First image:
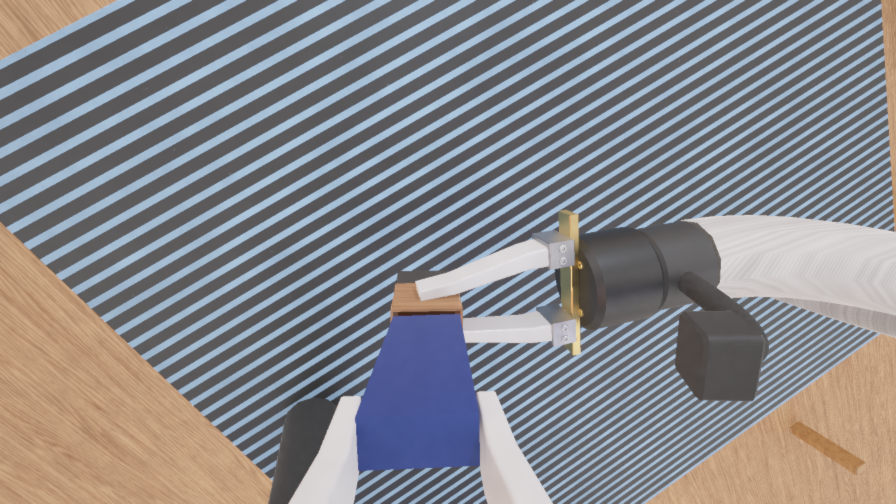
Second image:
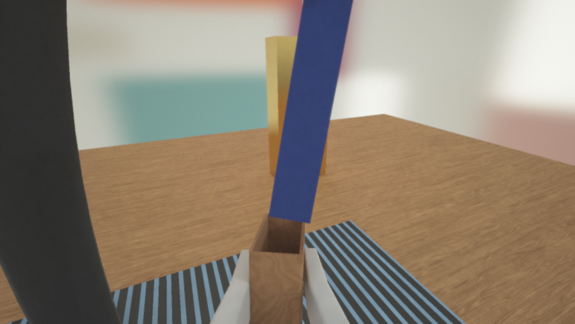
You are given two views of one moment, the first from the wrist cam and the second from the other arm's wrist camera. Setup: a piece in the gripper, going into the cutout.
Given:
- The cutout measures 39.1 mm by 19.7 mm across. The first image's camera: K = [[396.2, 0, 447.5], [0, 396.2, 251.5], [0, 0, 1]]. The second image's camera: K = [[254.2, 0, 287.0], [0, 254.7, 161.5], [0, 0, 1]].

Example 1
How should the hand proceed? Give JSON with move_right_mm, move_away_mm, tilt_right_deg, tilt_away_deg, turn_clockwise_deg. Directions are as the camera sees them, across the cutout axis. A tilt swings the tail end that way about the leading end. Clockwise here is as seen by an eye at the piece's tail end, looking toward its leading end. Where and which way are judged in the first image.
{"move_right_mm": 0.0, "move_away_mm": 4.7, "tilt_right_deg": 2, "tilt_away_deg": 9, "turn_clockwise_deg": 2}
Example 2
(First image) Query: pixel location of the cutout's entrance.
(427, 326)
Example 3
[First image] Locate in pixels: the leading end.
(427, 330)
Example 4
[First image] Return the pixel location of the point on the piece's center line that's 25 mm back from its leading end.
(425, 347)
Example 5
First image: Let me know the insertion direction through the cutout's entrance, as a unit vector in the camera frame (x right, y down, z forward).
[-0.06, -0.28, 0.96]
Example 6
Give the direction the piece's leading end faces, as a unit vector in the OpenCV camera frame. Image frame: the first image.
[-0.03, -0.13, 0.99]
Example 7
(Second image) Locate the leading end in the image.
(291, 204)
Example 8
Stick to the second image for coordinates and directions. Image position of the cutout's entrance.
(281, 231)
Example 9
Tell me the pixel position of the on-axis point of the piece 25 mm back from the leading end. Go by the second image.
(300, 153)
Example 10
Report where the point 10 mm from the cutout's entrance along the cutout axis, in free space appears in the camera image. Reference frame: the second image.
(281, 211)
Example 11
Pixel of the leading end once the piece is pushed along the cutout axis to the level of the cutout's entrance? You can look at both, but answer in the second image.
(290, 231)
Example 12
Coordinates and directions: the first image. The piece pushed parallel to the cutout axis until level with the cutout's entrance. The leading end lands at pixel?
(426, 319)
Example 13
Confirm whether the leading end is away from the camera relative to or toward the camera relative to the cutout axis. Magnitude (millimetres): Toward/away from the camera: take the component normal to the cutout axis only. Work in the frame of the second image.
0.4 mm toward
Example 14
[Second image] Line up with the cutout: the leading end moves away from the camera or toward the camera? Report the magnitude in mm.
0.4 mm away
